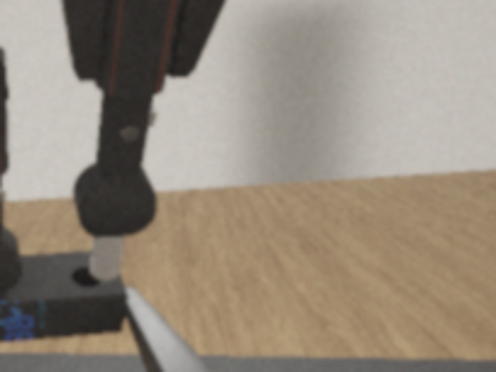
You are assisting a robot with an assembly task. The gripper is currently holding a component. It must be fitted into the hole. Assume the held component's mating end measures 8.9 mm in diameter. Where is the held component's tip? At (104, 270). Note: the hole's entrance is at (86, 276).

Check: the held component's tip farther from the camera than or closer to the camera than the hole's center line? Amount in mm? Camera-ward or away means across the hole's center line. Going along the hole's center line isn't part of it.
Closer, 2 mm
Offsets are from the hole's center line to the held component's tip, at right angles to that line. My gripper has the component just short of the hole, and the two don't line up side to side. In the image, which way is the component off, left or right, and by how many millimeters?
Right, 5 mm
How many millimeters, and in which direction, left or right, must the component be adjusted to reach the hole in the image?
5 mm, left
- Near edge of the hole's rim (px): (85, 286)
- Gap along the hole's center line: 5 mm
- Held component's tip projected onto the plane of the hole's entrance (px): (103, 282)
